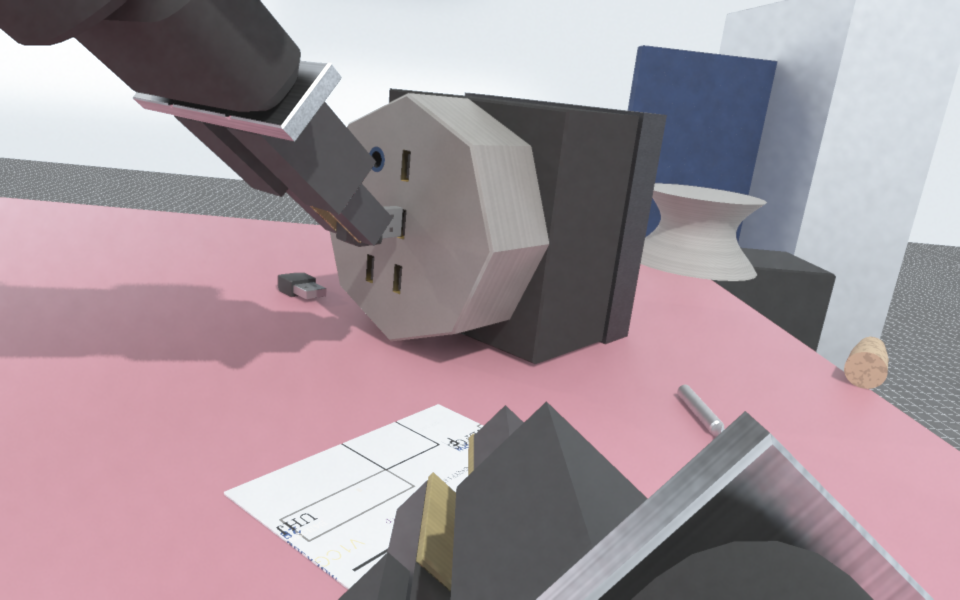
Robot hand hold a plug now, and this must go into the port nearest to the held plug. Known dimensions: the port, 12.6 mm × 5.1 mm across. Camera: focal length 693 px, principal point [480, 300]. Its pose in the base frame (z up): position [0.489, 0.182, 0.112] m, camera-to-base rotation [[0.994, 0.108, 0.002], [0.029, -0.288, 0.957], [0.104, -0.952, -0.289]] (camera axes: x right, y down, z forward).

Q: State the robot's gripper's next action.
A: Move the plug 1.2 mm toward the bottom of the picture. Then push it straight in.
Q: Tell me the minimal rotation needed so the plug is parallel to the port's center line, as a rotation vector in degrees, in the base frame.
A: [0, 0, -1]
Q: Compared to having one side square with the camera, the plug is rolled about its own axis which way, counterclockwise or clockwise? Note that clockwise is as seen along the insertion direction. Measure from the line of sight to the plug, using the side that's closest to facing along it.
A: Clockwise
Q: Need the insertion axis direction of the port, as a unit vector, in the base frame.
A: [0.65, 0.76, 0.00]
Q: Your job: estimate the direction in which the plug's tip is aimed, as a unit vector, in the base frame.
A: [0.63, 0.78, 0.01]
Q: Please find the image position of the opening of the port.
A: [401, 223]
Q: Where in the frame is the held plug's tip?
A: [398, 221]
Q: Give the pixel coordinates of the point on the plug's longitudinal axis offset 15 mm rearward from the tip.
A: [370, 223]
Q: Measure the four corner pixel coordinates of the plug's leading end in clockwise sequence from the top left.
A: [395, 205], [403, 207], [401, 236], [393, 234]
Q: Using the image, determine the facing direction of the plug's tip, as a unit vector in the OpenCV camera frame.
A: [0.65, -0.16, 0.74]
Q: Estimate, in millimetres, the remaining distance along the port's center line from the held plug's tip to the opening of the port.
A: 1.9 mm
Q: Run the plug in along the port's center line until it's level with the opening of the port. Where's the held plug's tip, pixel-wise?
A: [401, 220]
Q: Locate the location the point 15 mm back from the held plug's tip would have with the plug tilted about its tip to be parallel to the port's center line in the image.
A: [369, 223]
